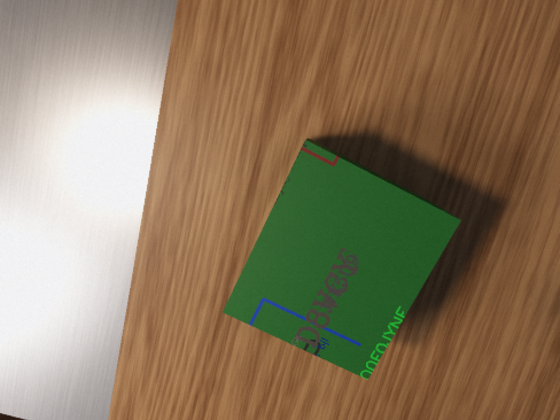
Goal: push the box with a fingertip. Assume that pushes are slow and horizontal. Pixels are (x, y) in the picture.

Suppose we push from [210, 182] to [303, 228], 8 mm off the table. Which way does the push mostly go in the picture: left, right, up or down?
right

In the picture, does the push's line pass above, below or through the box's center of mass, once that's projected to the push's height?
Through it

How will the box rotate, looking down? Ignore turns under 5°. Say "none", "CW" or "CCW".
none
